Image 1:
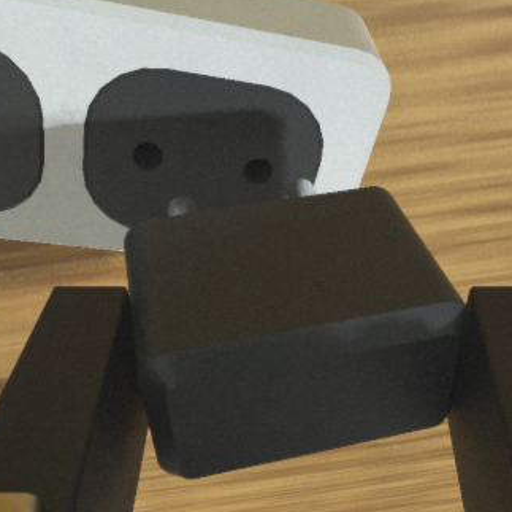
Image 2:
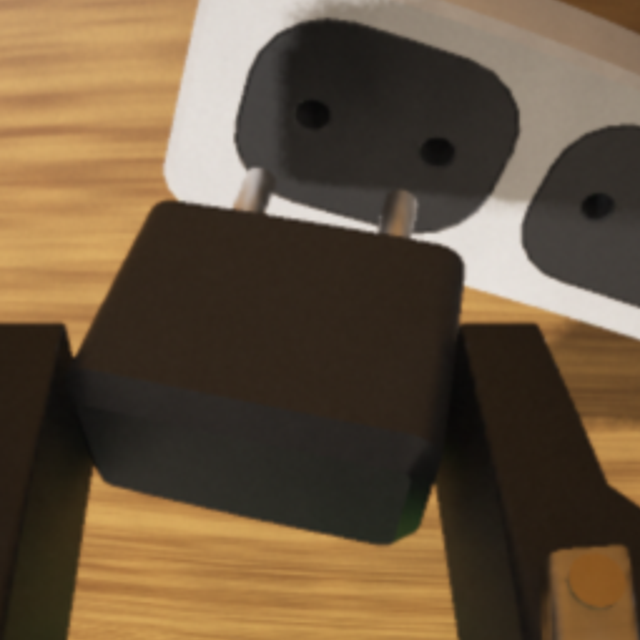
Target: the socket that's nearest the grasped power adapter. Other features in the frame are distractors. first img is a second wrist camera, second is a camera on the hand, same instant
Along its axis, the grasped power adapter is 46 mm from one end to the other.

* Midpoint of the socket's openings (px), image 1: [204, 164]
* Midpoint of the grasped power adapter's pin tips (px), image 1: [241, 198]
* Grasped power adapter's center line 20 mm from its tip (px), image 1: [268, 272]
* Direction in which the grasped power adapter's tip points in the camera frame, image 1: [-0.25, -0.63, 0.73]
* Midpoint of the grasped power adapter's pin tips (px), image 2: [331, 188]
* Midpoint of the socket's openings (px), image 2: [375, 134]
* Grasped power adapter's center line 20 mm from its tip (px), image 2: [298, 294]
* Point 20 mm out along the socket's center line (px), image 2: [373, 218]
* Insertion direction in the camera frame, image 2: [0.12, -0.73, 0.67]
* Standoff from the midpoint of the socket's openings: 12.5 mm
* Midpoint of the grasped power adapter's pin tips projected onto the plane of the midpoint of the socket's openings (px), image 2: [335, 139]
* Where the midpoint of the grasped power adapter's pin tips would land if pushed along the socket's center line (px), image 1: [236, 155]
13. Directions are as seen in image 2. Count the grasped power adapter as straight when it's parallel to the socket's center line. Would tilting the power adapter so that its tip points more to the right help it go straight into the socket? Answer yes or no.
no
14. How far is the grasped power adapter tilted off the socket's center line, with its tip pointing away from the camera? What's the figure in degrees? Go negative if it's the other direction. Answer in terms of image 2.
-4
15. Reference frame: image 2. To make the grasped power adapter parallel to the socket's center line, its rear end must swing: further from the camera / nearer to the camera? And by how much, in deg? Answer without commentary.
Nearer, 4°
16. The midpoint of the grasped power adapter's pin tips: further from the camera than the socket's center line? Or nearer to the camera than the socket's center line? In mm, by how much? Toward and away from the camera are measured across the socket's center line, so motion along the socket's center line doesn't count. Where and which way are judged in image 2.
Further, 1.3 mm
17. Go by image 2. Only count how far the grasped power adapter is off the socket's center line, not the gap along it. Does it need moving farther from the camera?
No.
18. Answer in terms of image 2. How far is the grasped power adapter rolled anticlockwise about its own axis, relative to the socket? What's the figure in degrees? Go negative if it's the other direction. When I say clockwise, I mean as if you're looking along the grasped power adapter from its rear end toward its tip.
14
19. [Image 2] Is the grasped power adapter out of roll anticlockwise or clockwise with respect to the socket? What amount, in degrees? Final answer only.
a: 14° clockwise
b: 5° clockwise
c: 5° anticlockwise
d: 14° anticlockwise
d
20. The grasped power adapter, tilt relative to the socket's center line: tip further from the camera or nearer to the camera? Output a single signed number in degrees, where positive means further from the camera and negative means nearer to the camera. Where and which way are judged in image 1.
4
